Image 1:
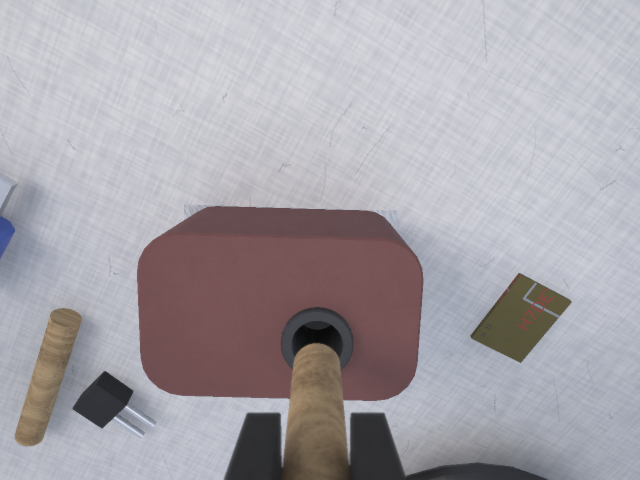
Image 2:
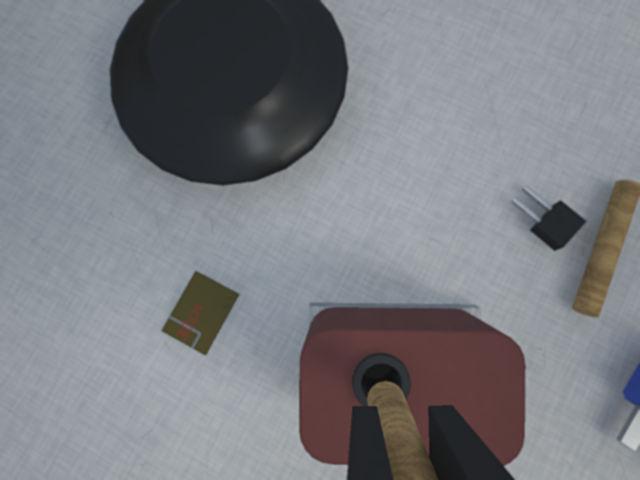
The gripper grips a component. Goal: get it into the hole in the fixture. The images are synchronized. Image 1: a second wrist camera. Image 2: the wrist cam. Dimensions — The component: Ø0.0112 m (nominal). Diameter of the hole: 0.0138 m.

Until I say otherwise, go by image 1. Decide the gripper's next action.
It's lined up and straight, so slide it straight in.
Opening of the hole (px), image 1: [317, 345]
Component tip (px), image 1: [316, 365]
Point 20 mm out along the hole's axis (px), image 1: [317, 379]
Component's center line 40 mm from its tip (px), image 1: [315, 470]
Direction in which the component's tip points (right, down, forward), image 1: [0.00, -0.20, 0.98]
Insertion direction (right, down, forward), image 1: [0.00, -0.20, 0.98]
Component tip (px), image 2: [385, 399]
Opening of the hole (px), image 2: [381, 383]
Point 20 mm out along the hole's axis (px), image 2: [387, 405]
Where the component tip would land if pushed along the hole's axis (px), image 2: [381, 385]
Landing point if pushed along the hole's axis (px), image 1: [316, 342]
